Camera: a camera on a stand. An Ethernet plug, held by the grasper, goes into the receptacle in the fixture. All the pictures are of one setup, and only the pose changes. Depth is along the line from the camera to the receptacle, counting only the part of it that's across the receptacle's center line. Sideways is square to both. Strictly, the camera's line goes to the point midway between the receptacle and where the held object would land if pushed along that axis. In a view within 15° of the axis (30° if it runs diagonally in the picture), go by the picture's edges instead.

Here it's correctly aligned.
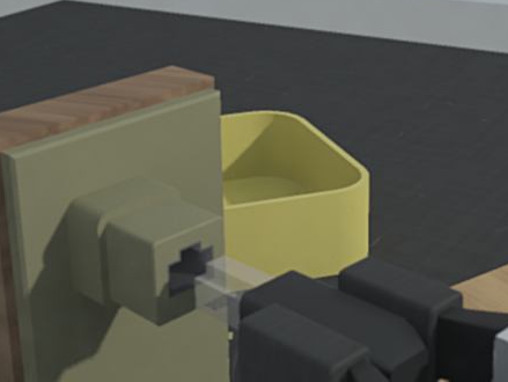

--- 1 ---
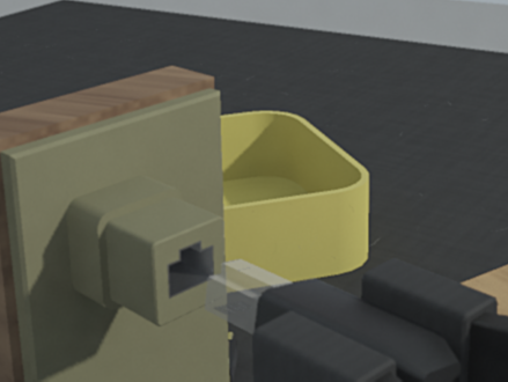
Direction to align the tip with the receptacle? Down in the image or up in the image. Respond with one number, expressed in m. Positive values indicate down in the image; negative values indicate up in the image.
0.000

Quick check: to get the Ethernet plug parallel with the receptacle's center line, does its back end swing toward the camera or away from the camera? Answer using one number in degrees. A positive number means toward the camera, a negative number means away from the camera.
0

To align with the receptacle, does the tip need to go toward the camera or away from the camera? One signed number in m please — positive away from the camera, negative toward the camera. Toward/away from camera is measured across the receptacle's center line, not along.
0.008
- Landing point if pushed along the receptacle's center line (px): [168, 258]

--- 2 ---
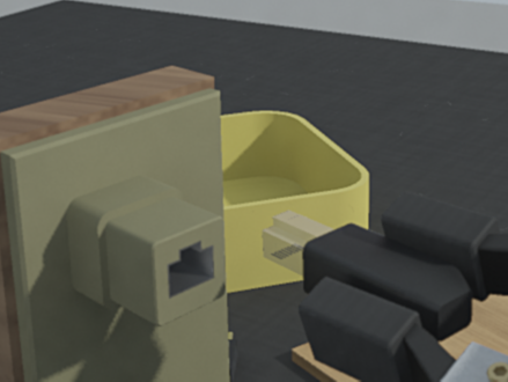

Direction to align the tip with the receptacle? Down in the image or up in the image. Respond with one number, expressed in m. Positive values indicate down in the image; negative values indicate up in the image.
0.015

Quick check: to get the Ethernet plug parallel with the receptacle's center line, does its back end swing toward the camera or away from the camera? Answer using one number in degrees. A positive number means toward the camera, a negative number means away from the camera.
-3

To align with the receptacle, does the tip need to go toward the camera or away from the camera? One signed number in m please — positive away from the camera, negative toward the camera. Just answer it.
-0.022
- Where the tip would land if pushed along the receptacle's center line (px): [279, 234]

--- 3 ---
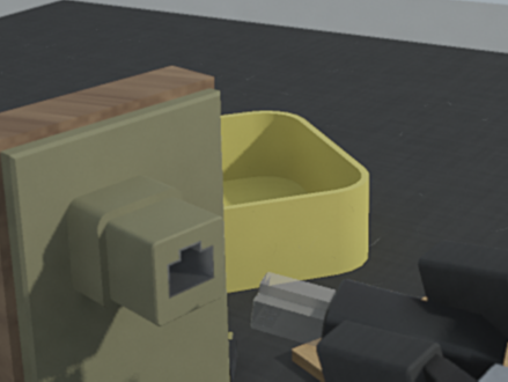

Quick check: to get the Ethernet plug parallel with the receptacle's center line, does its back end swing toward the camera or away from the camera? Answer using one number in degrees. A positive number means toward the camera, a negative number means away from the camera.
26

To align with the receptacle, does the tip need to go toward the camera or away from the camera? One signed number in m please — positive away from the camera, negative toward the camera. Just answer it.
-0.008
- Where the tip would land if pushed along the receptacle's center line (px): [216, 278]
